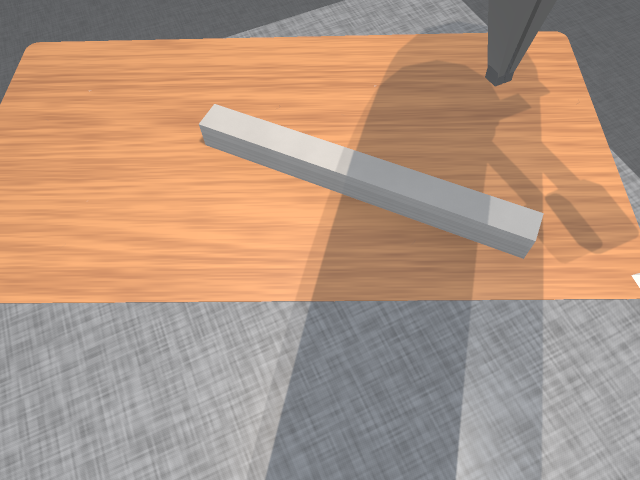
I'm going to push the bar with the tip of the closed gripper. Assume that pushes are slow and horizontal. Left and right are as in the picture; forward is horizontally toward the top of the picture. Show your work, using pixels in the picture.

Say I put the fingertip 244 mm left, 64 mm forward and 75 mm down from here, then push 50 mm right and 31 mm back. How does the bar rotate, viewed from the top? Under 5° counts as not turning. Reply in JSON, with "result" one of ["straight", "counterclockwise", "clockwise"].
Center of mass: (358, 175)
Path: (191, 100) to (243, 125)
The line of the push goes through the center of mass.
That leaves almost no lever to turn it.
Answer: {"result": "straight"}
